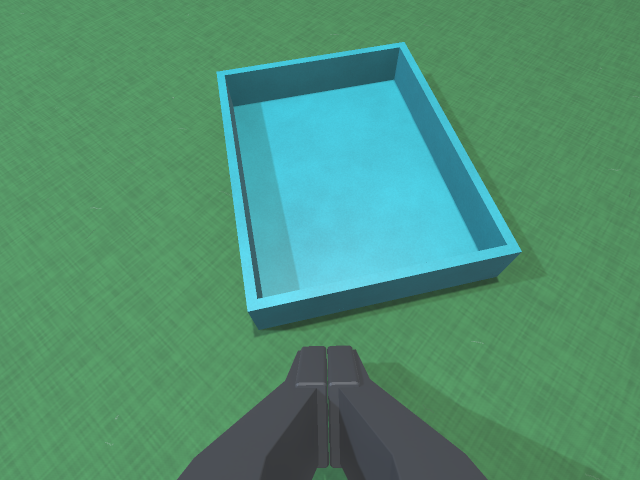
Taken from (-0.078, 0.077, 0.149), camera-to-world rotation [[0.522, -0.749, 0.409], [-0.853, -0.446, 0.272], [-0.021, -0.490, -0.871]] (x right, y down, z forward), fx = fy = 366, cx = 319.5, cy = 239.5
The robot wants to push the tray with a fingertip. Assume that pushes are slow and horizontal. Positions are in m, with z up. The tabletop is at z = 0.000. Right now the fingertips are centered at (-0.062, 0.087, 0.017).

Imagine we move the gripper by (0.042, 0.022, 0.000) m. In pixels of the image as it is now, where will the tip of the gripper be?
(335, 256)

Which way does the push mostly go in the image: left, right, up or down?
up

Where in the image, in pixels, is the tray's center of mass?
(342, 170)

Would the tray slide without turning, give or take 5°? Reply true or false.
true
